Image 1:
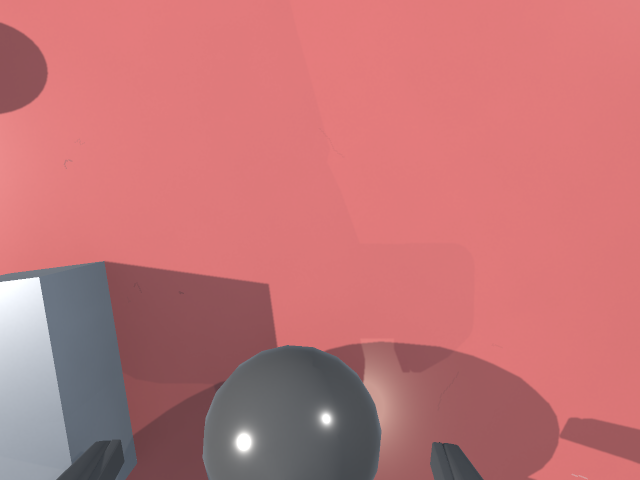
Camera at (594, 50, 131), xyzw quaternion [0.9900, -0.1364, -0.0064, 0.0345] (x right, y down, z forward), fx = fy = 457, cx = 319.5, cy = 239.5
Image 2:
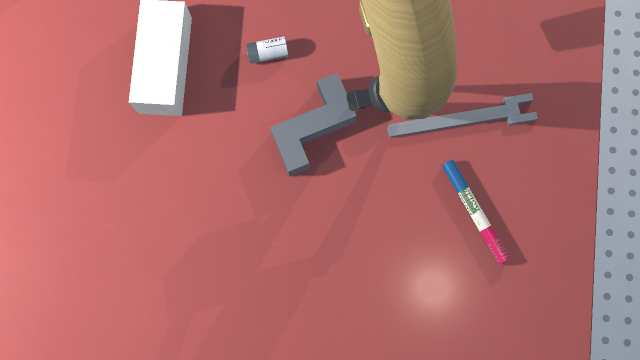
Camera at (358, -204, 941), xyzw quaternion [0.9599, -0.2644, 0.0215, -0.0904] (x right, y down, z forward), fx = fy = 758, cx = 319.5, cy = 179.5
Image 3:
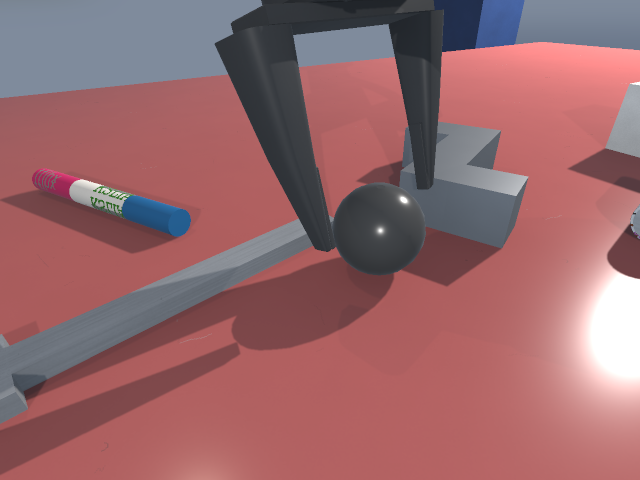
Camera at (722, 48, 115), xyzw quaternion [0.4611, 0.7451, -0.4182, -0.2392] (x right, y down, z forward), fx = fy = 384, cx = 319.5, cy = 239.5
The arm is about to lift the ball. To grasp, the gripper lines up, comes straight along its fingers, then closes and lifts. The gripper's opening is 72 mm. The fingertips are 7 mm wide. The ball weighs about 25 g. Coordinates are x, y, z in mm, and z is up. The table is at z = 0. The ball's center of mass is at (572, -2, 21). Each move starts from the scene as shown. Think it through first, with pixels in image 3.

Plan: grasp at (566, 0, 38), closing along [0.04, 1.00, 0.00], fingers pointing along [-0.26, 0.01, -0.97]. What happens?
Open fingertips: (321, 178) and (470, 208)
Their height above the table: 38 mm
Way in: clear.
The fingers overlap it by 6 mm from their tips.
They meet a corner or a slope.
That's too steep for friction to hold.
Answer: It slips out of the fingers as they lift.

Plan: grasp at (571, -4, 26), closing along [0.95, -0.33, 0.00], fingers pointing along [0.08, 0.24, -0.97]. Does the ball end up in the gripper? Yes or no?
Open fingertips: (319, 249) and (418, 194)
Their height above the table: 26 mm
Way in: clear.
The fingers overlap it by 17 mm from their tips.
Width at the pads: 41 mm
Once gripped, the pads press on it about 10° from head-on.
Weight: about 25 g
Center of mass: (378, 229)
The pads can hold that.
Answer: Yes
